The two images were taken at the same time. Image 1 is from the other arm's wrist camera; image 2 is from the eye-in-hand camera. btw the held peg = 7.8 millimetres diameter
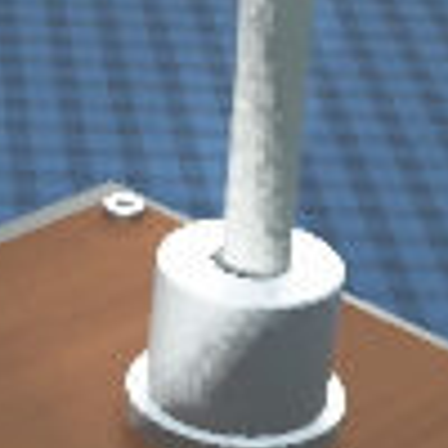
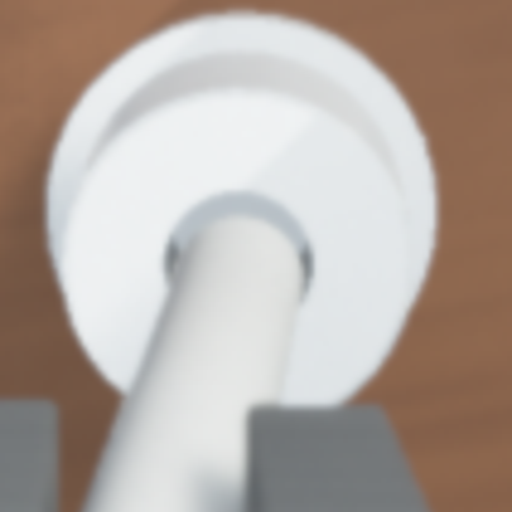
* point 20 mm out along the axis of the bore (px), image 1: (270, 96)
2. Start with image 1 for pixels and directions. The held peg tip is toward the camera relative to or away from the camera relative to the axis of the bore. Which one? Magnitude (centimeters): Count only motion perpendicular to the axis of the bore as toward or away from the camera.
0.1 cm toward
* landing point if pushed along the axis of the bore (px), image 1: (256, 262)
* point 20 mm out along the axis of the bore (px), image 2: (234, 337)
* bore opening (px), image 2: (238, 265)
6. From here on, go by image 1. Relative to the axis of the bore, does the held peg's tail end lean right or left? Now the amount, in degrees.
2° left
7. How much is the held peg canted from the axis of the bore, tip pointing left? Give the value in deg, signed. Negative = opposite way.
-2
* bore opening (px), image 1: (251, 260)
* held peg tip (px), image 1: (257, 252)
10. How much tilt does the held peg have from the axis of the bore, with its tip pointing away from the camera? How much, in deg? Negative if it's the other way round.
2
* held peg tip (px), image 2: (238, 281)
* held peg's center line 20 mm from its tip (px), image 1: (270, 89)
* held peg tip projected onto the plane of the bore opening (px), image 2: (238, 277)
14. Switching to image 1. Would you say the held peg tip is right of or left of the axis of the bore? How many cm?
0.1 cm right
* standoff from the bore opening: 0.1 cm
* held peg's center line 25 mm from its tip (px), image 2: (211, 375)
